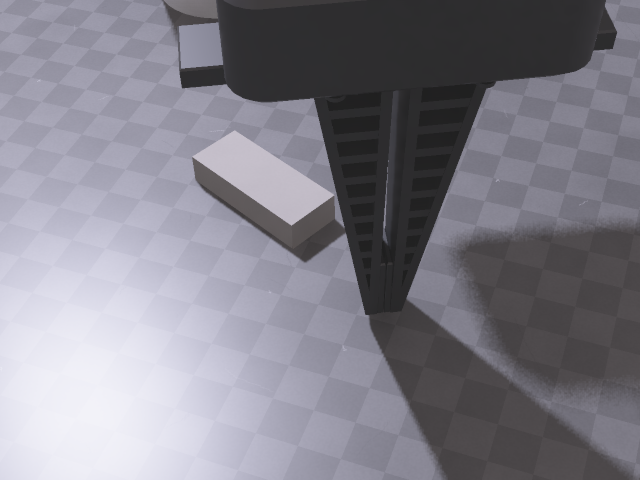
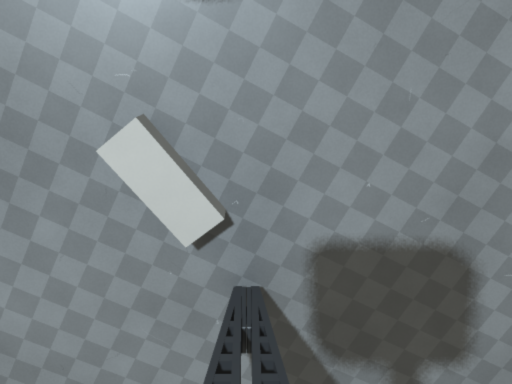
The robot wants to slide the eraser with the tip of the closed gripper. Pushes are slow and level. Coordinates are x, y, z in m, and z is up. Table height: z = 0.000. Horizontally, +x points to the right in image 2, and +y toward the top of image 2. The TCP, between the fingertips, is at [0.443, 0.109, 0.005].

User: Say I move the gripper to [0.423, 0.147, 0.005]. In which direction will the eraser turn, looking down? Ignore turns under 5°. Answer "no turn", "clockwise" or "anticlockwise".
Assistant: no turn

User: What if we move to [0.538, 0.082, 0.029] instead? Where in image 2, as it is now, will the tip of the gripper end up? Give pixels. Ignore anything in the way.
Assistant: [471, 383]

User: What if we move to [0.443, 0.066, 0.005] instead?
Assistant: [247, 373]

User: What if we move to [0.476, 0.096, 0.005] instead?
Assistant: [316, 321]
